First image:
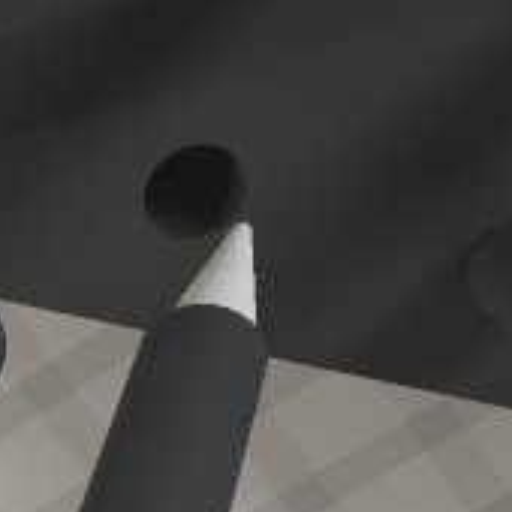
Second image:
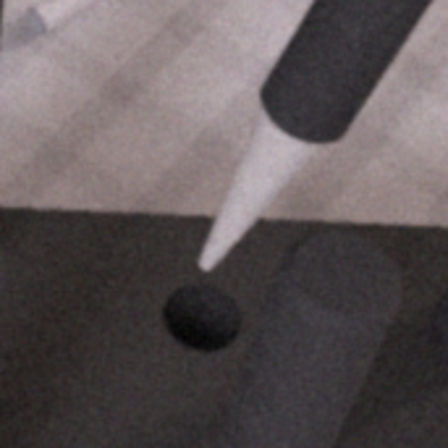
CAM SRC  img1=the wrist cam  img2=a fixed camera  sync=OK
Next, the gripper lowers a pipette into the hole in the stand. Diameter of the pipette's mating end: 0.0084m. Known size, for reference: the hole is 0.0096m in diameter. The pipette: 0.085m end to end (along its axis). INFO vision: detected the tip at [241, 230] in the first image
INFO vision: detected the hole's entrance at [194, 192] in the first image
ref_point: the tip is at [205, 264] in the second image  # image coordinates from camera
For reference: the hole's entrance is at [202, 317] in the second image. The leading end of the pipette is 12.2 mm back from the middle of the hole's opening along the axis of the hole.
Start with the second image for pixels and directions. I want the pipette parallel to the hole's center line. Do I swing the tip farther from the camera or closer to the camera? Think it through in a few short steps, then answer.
If it were straight, the pipette would be seen about 34° from end-on
It's seen about 52° from end-on
Its back end leans 52 - 34 = 18° farther from the camera, so its tip points closer to the camera
Answer: Farther

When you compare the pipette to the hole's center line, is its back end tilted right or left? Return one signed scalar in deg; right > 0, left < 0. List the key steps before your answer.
Tip at [205, 264]
30 mm back along its center line: [326, 72]
If it were straight, that would be at [252, 105]
The difference has a component of 63.0 px right
At about 9.87 px/mm, that's 63.0 / 9.87 = 6.4 mm
Its back end leans asin(6.4 / 30) = 12° that way, so its tip points left
Answer: 12

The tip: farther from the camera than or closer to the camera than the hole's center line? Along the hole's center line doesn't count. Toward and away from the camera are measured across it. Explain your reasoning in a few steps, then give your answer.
The second image: tip at [205, 264], hole at [202, 317]
The first image: tip at [241, 230], hole at [194, 192]
Let g be the gap along the axis, d the offset away from the second image's camera, and s the offset to the right in the second image
s ≈ -1.4 mm
In the second image it looks 5.9 mm out along the axis: 0.54 g + 0.84 d = 5.9
In the first image it looks 1.2 mm across the axis (right is positive): -0.95 d - 0.33 s = 1.2
Solving: g = 12.1 mm, d = -0.8 mm
Answer: Closer
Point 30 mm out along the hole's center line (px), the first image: [274, 297]
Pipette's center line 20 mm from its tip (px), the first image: [209, 332]
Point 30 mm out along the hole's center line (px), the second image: [246, 172]
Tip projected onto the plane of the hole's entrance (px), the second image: [189, 319]
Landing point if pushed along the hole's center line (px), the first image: [211, 191]
